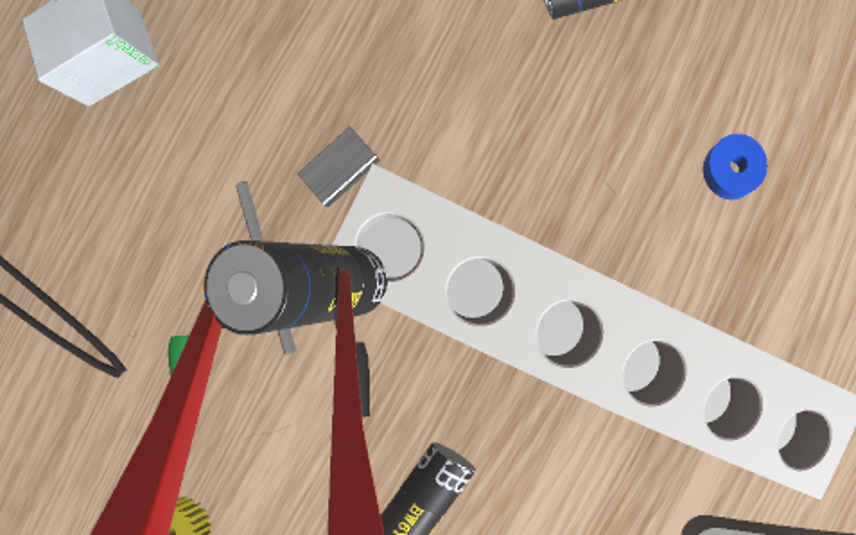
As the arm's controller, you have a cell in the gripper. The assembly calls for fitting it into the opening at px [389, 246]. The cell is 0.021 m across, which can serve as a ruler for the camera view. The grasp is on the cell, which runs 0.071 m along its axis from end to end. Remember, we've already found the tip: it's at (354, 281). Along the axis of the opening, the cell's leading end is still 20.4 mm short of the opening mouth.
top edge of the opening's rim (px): (388, 213)
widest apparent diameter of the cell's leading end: 69 px
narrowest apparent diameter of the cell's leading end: 65 px
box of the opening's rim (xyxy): [356, 213, 422, 279]
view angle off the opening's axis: 2°
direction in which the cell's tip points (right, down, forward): [0.35, 0.15, 0.92]
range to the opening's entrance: 25.8 cm
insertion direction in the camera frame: [0.07, 0.16, 0.98]
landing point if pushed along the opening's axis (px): (358, 279)
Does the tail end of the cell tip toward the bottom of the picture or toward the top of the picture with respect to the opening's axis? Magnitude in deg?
0°
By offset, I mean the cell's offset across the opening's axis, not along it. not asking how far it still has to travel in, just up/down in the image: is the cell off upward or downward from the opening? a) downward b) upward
a
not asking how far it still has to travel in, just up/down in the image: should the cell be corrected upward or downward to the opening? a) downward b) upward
b
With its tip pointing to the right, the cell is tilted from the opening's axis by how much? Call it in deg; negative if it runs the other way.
16
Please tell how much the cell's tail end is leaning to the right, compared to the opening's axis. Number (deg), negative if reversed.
-16
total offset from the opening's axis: 14 mm
